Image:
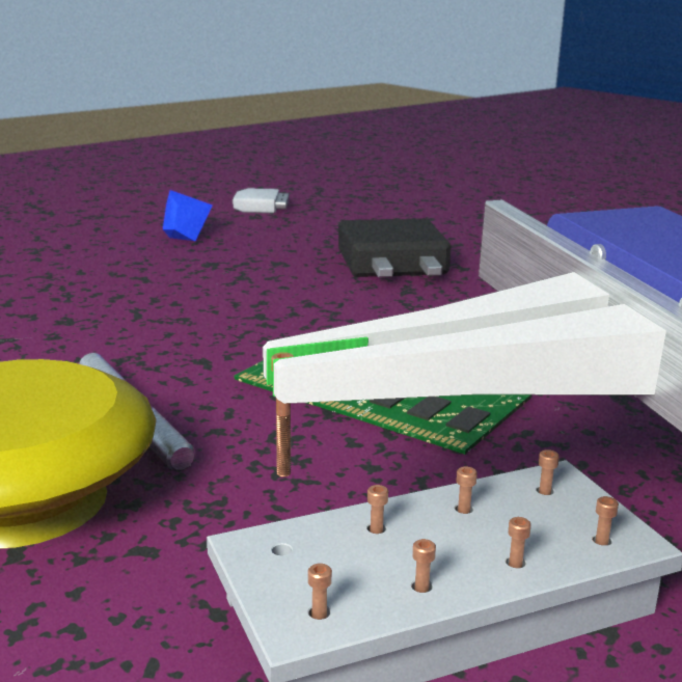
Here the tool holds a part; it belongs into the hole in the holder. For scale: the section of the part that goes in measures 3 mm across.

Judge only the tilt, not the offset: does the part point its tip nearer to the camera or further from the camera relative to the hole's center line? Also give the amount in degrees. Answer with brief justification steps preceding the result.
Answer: Tip at [283, 473]
20 mm back along its center line: [283, 386]
If it were straight, that would be at [283, 386]
The difference has a component of 0.0 px nearer to the camera
At about 2.12 px/mm, that's 0.0 / 2.12 = 0.0 mm
Its tail end leans asin(0.0 / 20) = 0° that way
Answer: 0°
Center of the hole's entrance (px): [281, 549]
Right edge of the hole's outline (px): [291, 549]
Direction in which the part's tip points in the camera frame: [-0.03, 0.92, 0.39]
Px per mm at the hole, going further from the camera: 2.7
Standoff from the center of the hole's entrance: 18.9 mm
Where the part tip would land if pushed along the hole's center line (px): [284, 549]
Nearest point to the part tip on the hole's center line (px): [281, 473]
